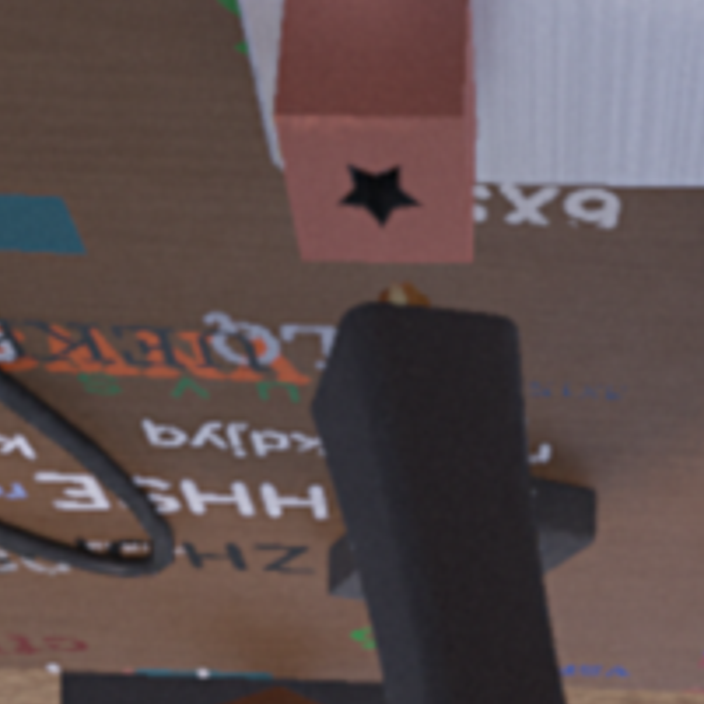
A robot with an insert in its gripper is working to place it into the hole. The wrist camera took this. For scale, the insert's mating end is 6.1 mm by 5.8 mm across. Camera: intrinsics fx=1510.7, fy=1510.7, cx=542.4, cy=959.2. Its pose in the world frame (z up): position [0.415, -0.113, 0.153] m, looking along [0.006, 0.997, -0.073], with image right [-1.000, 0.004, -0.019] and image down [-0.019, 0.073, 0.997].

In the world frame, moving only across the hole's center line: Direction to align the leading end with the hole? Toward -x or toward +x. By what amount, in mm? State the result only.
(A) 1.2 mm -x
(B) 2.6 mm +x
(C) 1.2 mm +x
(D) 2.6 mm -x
B
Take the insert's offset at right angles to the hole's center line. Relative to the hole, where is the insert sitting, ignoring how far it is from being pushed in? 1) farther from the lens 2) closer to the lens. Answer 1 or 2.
2
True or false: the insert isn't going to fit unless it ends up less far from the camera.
False
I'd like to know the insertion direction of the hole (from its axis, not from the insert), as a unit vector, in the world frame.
[0.00, 0.23, -0.97]
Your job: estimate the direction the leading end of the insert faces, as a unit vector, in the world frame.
[0.20, 0.21, -0.96]
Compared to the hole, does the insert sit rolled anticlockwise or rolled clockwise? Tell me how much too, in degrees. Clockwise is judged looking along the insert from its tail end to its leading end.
21° clockwise
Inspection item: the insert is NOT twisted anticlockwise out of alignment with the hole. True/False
True
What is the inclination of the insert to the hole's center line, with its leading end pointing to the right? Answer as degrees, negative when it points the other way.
-12
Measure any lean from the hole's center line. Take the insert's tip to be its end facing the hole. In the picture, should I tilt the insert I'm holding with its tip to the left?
No
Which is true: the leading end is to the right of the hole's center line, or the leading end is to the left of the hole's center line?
right
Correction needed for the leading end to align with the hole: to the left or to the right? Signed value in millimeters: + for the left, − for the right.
2.3
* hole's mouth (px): (377, 193)
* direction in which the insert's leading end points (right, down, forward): [-0.18, -0.94, 0.28]
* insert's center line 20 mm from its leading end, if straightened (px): (386, 474)
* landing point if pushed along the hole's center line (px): (403, 180)
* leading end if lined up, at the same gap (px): (370, 302)
